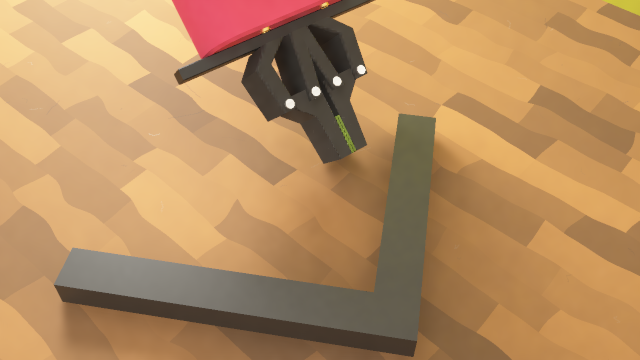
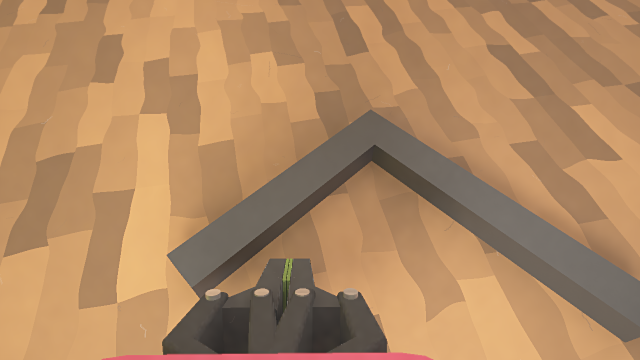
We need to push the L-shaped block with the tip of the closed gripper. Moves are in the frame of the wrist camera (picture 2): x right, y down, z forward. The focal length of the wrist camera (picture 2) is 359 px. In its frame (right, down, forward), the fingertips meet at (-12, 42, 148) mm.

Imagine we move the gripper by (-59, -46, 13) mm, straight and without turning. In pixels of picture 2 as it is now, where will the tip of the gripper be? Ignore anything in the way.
(160, 171)

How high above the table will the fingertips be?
26 mm

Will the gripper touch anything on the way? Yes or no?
Yes

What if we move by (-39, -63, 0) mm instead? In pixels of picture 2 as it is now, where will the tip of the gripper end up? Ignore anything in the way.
(195, 131)

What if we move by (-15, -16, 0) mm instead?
(252, 244)

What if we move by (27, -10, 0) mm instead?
(354, 257)

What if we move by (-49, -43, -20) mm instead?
(147, 179)

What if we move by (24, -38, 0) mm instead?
(347, 190)

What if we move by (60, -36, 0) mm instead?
(434, 194)
